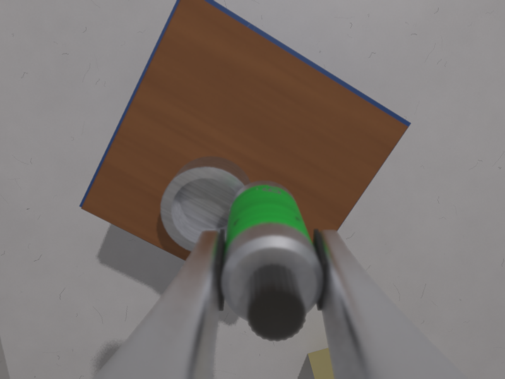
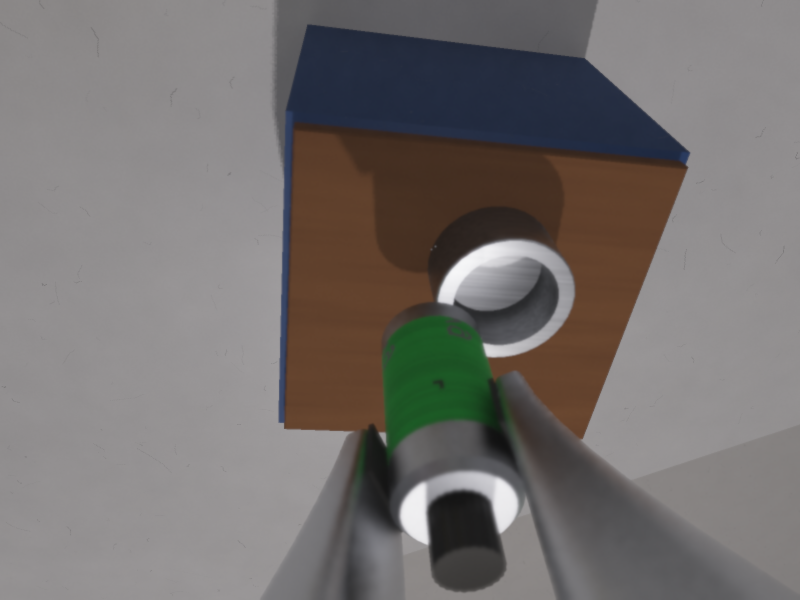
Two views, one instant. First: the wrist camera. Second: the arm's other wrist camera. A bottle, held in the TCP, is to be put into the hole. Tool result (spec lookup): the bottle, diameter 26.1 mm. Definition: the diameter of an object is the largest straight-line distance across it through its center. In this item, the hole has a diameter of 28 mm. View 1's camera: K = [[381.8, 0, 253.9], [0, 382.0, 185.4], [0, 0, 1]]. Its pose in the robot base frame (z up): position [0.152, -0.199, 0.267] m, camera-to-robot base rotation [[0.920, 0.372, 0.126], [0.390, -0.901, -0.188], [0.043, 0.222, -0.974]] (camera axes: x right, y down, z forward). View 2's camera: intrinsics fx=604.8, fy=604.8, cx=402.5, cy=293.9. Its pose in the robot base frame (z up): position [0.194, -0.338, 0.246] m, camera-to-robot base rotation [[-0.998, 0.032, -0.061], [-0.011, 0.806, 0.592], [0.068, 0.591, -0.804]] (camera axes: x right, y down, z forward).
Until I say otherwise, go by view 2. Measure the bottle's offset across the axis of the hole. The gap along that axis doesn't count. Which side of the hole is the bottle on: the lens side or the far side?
the far side
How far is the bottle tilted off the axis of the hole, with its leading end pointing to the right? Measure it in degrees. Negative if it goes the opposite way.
1
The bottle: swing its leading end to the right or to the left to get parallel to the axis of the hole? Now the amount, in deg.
1° left
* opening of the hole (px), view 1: (207, 212)
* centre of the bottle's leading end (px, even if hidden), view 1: (263, 211)
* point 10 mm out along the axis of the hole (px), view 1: (204, 222)
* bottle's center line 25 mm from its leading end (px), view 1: (266, 238)
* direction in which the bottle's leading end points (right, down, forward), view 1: [-0.02, -0.28, 0.96]
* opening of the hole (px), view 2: (506, 302)
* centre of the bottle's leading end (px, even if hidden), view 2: (430, 338)
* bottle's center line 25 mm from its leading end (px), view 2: (441, 404)
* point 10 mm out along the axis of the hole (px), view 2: (515, 324)
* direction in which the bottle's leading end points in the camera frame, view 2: [-0.06, -0.54, 0.84]
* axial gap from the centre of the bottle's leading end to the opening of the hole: 1.6 mm
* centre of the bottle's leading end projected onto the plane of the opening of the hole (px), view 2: (429, 335)
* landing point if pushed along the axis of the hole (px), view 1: (263, 209)
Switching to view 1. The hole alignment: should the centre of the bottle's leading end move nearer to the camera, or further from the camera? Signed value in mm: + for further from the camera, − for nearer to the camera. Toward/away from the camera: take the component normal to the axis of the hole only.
3.8
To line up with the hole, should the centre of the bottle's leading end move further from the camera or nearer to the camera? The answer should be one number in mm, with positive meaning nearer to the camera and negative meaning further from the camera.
-3.8
